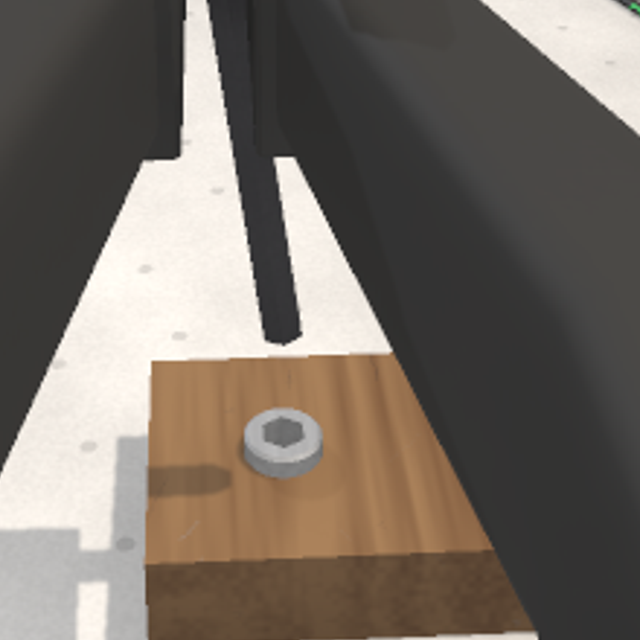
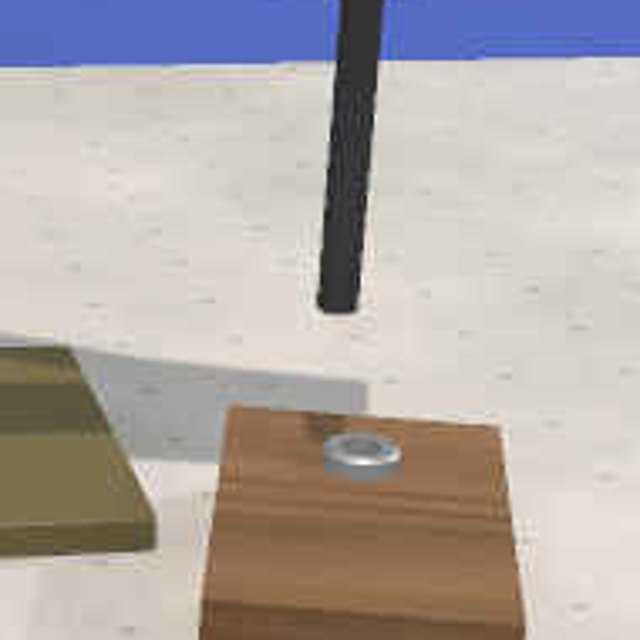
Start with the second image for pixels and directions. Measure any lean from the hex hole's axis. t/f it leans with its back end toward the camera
false
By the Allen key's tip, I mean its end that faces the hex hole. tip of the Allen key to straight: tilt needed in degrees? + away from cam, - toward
+8°
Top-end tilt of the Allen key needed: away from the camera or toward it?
The top end needs tilting 8° toward the camera.
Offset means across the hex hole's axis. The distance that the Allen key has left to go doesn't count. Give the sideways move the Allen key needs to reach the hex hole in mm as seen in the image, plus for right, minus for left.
+4.1 mm
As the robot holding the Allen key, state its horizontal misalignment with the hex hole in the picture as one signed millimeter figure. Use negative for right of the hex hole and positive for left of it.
+4.1 mm
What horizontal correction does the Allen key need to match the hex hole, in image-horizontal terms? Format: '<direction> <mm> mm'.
right 4.1 mm
